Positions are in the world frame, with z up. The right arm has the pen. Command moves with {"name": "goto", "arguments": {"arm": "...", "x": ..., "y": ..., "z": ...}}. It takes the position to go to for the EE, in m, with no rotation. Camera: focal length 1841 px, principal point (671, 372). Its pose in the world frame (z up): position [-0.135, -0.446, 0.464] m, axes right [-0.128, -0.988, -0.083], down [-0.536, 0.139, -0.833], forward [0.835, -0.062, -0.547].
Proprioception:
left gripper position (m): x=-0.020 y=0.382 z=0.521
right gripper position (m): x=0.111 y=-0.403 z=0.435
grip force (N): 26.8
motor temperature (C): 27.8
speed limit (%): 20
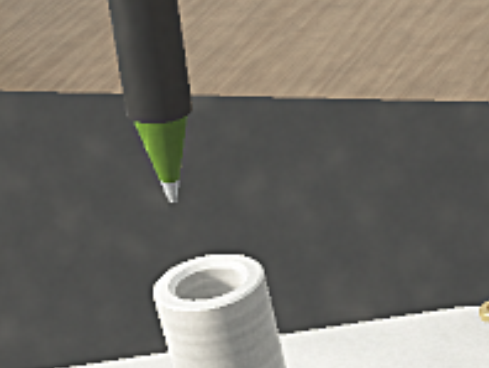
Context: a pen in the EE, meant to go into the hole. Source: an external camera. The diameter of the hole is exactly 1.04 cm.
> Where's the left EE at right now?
x=-0.020 y=0.382 z=0.521
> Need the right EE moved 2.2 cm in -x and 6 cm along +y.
{"name": "goto", "arguments": {"arm": "right", "x": 0.089, "y": -0.343, "z": 0.435}}
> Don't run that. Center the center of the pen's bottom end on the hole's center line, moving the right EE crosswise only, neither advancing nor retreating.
{"name": "goto", "arguments": {"arm": "right", "x": 0.115, "y": -0.404, "z": 0.435}}
